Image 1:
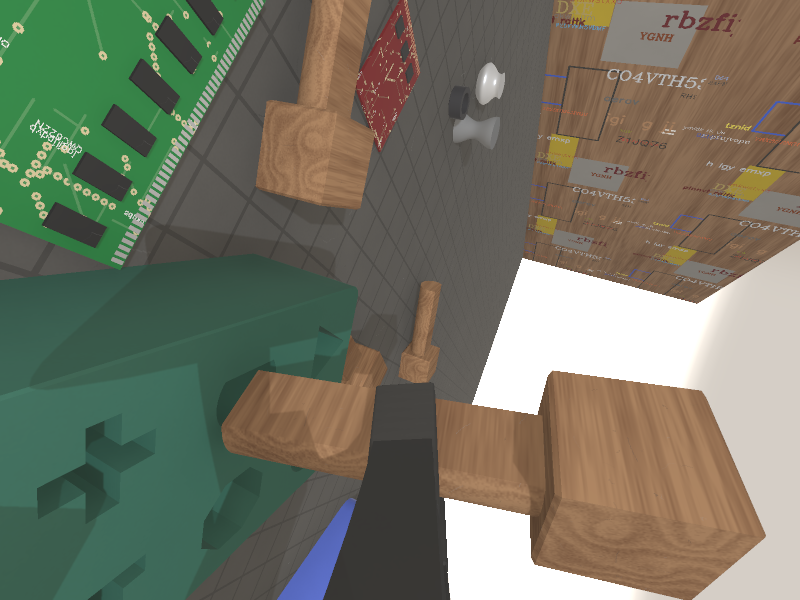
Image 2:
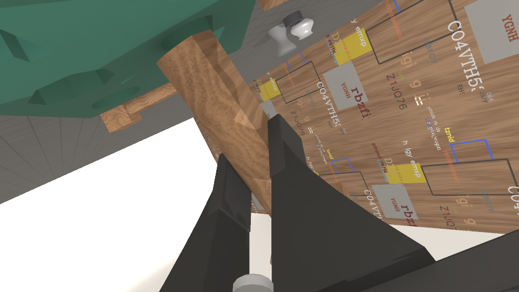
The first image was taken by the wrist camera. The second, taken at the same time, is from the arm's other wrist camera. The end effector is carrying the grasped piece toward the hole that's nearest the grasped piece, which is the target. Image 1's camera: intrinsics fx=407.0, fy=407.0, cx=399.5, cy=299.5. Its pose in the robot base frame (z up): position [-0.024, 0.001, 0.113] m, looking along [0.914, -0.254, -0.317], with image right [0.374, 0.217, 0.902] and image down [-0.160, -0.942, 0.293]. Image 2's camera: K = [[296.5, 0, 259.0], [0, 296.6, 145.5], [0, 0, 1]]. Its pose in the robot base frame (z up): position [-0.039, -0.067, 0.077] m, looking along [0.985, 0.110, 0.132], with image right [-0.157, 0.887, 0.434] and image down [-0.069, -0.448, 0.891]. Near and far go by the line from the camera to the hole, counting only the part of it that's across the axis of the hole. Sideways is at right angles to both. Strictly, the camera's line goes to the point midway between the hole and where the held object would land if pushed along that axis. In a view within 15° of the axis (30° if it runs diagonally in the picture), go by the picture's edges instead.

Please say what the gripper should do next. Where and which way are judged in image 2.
Swing the grasped piece's rear end 8.7 deg left and 9.7 deg toward the camera, pivoting on its tip. Roll it 25.3 deg clockwise, as seen from its rear end. Shift the grasped piece 0.0035 m right and 0.0028 m away from the camera. Then slide it straight in.
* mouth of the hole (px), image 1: [248, 391]
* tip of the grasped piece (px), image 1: [247, 410]
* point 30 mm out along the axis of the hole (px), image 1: [343, 435]
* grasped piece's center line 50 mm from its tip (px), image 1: [434, 444]
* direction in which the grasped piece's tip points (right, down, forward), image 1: [-0.97, -0.11, 0.21]
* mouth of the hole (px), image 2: [194, 33]
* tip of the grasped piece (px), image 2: [186, 43]
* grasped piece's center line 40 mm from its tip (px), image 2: [257, 147]
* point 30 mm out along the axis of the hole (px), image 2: [236, 120]
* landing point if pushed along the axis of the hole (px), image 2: [182, 35]
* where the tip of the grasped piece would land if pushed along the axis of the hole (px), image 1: [240, 406]
